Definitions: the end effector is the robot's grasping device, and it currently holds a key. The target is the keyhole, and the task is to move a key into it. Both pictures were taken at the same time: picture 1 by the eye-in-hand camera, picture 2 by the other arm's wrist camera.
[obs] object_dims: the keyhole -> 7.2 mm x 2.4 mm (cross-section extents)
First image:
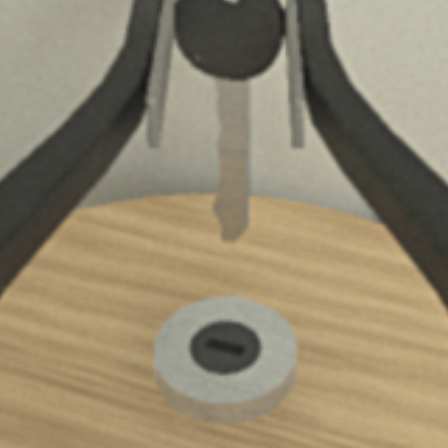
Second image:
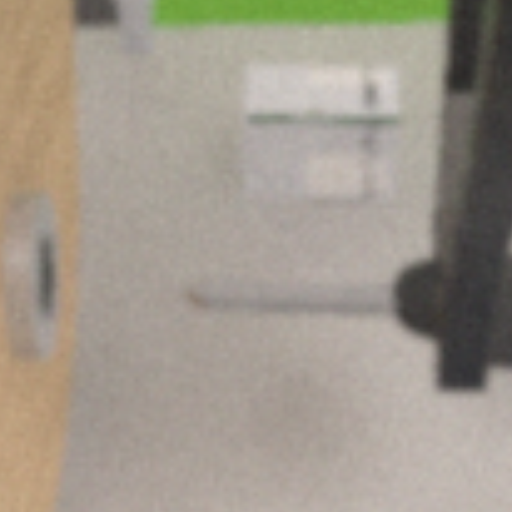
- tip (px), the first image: [229, 238]
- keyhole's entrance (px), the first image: [225, 346]
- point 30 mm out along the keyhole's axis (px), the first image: [224, 199]
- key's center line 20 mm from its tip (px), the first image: [229, 135]
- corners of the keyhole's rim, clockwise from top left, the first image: [209, 337], [246, 347], [241, 356], [204, 346]
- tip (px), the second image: [186, 290]
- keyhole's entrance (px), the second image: [46, 276]
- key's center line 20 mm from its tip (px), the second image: [318, 295]
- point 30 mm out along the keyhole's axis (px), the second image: [245, 281]
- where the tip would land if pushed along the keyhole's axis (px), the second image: [47, 287]
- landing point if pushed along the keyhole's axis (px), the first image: [229, 340]

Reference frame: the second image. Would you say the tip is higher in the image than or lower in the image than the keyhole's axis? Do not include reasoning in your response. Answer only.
lower

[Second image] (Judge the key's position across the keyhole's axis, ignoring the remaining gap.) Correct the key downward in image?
No

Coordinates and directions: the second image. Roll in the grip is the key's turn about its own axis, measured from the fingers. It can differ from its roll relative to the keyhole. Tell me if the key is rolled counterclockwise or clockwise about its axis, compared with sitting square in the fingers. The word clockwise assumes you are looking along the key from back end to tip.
clockwise
